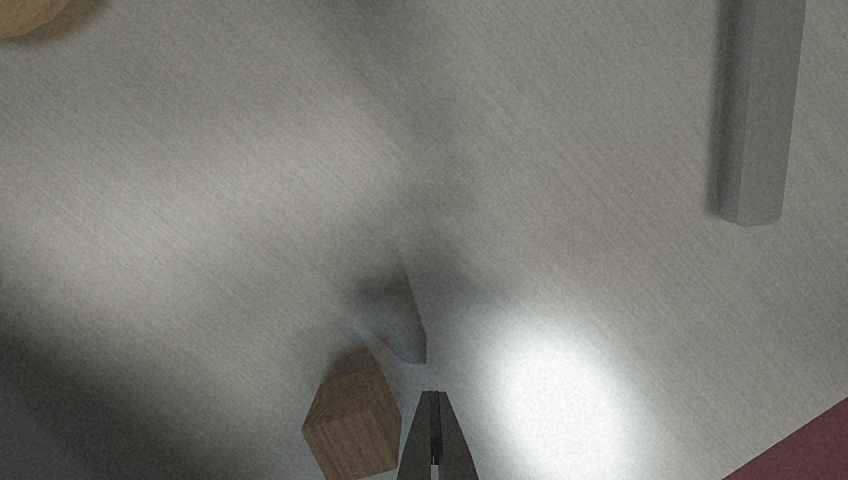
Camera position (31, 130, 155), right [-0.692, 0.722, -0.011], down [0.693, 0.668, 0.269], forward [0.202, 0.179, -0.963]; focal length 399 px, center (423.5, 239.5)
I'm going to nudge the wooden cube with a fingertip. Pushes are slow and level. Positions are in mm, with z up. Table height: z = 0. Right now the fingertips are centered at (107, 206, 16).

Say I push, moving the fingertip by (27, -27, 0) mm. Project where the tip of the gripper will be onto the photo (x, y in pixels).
(340, 402)

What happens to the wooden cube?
It slides, and turns counterclockwise by about 35° (seen from above).

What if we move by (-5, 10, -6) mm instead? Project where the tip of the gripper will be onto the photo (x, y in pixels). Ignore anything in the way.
(458, 399)

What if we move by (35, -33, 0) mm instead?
(315, 406)

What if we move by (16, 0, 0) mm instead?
(406, 426)
